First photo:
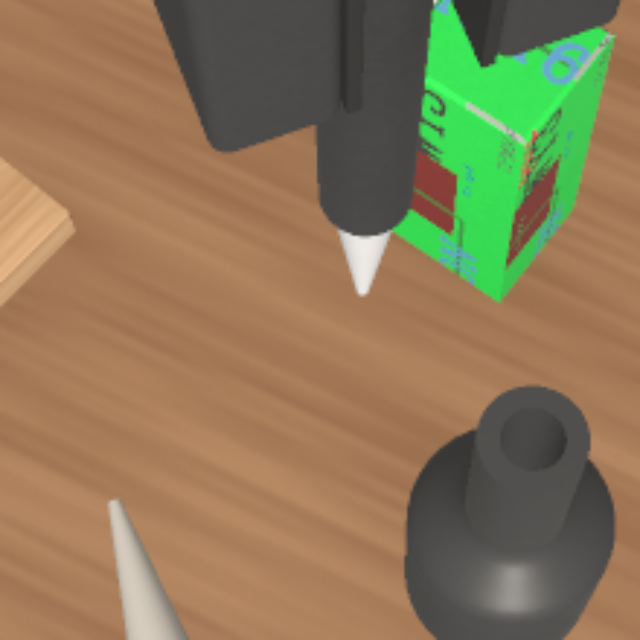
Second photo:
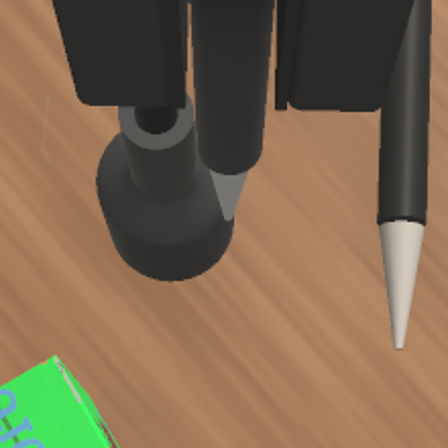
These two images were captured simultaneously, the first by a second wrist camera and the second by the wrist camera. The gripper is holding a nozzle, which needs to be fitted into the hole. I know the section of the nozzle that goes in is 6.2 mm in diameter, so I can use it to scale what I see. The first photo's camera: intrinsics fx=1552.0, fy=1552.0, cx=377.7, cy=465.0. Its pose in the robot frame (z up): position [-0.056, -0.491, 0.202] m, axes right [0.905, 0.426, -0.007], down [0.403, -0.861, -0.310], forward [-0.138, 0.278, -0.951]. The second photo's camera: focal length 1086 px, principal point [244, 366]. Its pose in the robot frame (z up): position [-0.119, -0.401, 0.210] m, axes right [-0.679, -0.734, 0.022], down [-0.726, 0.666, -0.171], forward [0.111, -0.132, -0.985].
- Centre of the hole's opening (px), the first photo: [533, 439]
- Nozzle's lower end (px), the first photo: [362, 289]
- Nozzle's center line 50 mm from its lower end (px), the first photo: [371, 27]
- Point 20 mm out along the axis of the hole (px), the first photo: [553, 365]
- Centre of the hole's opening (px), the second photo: [156, 113]
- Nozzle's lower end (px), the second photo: [228, 216]
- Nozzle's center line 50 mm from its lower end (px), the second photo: [232, 22]
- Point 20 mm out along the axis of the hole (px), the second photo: [147, 53]
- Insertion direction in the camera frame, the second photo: [-0.02, 0.17, 0.99]
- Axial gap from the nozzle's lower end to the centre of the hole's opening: 7.5 mm
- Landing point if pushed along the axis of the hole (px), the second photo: [228, 232]
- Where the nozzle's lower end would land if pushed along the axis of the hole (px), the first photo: [363, 319]
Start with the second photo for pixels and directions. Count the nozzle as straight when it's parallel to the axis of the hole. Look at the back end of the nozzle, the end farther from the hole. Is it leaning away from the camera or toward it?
Away
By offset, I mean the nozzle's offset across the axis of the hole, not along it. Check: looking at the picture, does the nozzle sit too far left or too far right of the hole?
Too far right
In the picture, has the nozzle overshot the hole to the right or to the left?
It has overshot to the right.
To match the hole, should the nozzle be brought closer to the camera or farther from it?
Farther
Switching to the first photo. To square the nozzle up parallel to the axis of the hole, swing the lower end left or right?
Right
